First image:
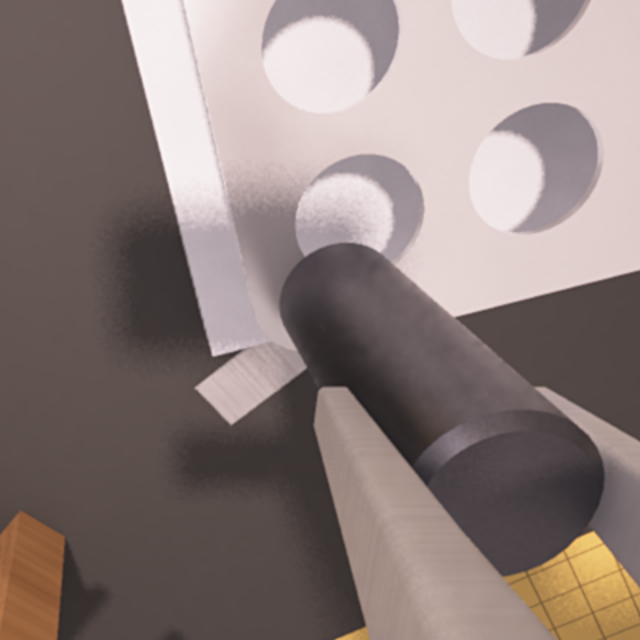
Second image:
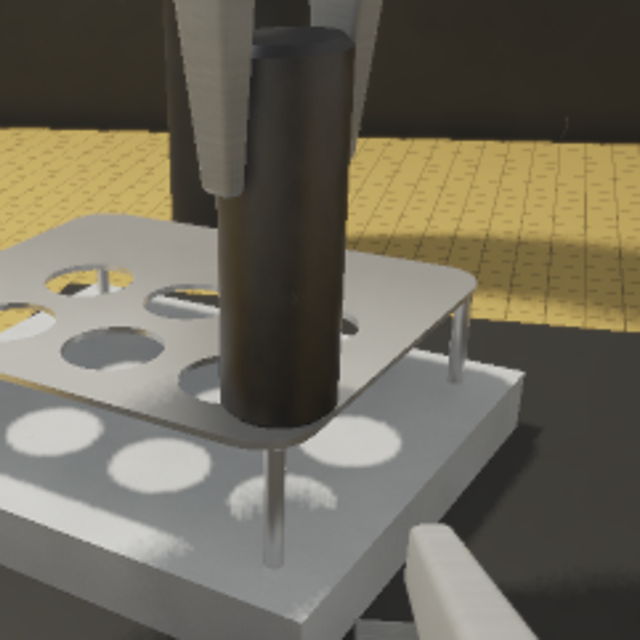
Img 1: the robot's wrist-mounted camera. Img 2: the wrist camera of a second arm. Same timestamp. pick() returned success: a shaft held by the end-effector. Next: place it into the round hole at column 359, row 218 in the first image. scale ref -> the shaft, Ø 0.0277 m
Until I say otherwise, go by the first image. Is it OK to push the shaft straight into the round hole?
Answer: Not yet. Shift the shaft 2.8 mm to the right and 18.6 mm toward the top of the picture. Then slide it straight in.
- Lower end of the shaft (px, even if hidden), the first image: [337, 297]
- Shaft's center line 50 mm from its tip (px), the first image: [417, 397]
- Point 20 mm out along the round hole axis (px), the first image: [390, 243]
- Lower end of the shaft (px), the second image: [278, 405]
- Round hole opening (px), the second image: [234, 377]
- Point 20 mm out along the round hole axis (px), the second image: [233, 303]
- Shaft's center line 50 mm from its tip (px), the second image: [282, 196]
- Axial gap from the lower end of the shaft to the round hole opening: 0.1 mm
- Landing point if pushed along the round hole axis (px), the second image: [278, 405]
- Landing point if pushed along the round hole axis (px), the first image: [336, 297]
